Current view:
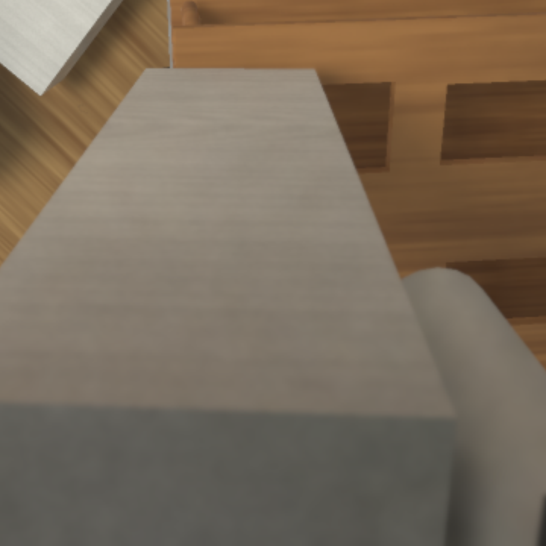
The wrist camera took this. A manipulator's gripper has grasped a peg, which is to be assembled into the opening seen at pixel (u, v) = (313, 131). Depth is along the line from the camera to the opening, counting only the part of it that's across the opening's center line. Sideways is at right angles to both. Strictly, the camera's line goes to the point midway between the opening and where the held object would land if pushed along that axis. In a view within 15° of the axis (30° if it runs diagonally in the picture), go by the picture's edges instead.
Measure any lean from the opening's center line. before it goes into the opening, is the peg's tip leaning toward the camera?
no

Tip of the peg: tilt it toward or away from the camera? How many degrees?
Toward, 6.8°

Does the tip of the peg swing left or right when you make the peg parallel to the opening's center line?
left

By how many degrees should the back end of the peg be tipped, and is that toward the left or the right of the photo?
4.8°, toward the right.

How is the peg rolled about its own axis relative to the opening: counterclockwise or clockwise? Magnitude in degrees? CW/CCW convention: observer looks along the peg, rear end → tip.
1.1° clockwise

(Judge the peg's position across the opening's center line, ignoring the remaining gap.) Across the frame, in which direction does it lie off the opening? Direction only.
left

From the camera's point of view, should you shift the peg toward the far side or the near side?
The far side

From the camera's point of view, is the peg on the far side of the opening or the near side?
The near side
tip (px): [229, 116]
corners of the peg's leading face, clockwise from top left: [146, 67], [314, 69], [311, 164], [148, 162]
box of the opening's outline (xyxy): [233, 81, 395, 179]
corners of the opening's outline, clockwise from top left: [233, 88], [395, 81], [389, 172], [234, 179]
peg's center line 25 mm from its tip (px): [225, 149]
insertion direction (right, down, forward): [-0.06, -0.35, 0.94]
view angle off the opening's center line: 23.1°
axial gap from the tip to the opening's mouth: 6.9 mm
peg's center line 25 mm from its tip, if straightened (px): [241, 158]
